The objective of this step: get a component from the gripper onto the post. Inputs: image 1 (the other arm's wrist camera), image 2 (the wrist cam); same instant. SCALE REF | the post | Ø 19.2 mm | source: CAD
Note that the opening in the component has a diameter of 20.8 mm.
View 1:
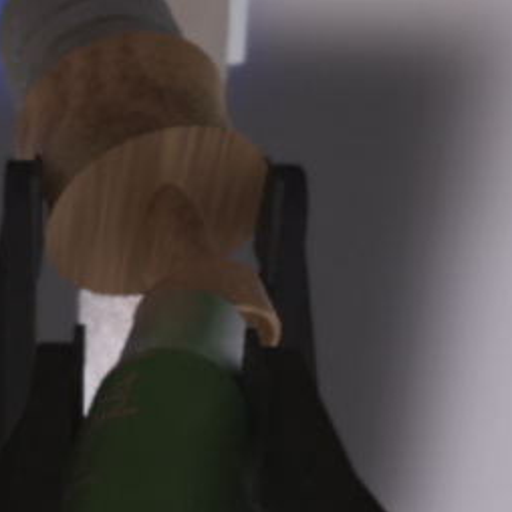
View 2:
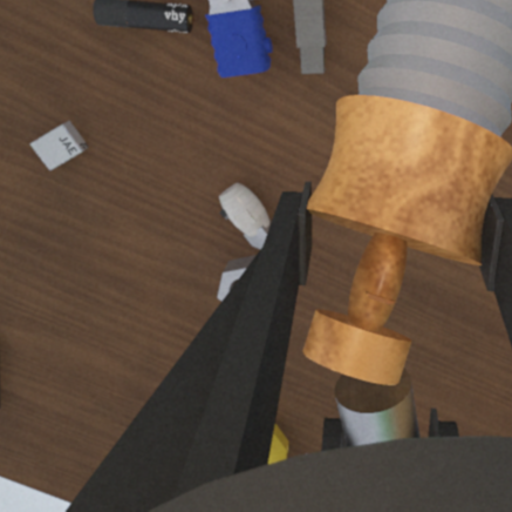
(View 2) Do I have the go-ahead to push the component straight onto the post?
Not yet. Tilt the component's rear end 29.0° left and 28.1° to the near side, pivoting on its leading end. Shift the component 4.4 mm right and 4.8 mm to the far side. Then slide it straight on.
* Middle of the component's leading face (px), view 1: [215, 351]
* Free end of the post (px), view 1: [189, 345]
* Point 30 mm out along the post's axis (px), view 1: [206, 281]
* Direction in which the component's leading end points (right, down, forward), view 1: [0.27, 0.79, -0.54]
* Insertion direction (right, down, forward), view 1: [-0.18, 0.42, -0.89]
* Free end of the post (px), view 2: [372, 385]
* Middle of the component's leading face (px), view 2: [350, 366]
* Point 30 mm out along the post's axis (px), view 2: [352, 282]
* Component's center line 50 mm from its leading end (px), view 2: [414, 162]
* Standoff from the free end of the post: 10.8 mm
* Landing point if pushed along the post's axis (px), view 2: [357, 402]
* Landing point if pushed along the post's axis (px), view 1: [210, 378]

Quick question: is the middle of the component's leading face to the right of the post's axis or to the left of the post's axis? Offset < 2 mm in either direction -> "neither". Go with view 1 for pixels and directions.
Right

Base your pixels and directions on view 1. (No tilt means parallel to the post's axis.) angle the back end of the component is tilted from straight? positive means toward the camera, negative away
+27.7°

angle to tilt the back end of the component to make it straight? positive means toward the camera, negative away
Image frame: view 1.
-27.7°

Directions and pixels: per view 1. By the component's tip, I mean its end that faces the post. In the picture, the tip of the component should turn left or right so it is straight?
left

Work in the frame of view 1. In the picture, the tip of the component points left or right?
right
